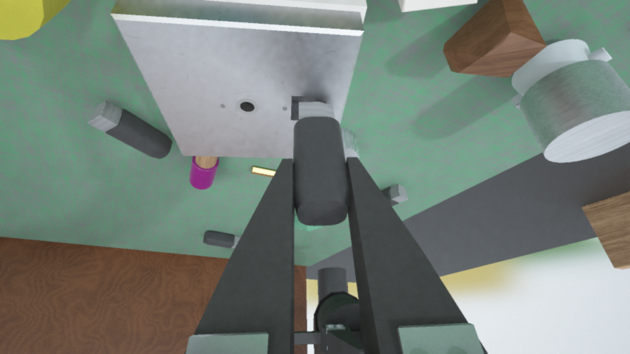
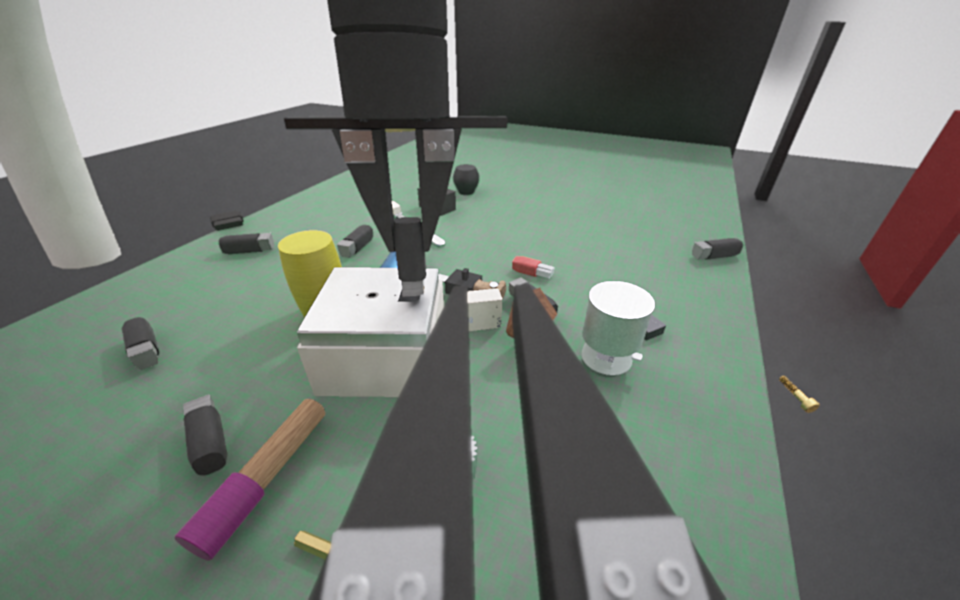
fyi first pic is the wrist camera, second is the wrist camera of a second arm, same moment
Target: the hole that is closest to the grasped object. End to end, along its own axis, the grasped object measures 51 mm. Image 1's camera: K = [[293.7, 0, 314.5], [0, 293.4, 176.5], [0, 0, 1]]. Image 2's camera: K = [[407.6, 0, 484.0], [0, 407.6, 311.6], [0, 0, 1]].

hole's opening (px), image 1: (308, 109)
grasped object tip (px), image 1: (315, 115)
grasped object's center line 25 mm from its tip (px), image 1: (318, 157)
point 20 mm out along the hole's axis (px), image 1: (309, 145)
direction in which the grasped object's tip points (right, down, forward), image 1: [-0.04, -0.77, 0.63]
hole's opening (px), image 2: (409, 295)
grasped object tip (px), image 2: (414, 291)
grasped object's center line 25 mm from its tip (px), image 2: (411, 258)
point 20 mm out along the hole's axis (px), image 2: (406, 271)
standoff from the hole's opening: 3.4 mm
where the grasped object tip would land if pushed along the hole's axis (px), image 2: (414, 295)
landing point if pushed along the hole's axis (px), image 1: (315, 109)
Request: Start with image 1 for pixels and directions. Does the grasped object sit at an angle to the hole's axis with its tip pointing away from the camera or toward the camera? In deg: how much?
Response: 9.0 degrees away
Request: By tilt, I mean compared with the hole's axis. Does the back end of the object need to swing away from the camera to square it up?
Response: Yes
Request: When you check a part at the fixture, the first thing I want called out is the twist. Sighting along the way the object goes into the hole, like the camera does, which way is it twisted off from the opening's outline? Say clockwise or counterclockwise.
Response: counterclockwise
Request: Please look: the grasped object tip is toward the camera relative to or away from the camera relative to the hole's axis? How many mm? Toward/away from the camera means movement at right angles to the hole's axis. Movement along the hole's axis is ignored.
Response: 0.4 mm away
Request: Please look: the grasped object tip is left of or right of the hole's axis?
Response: right
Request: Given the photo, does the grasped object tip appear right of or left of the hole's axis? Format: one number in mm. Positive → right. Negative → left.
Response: 3.3
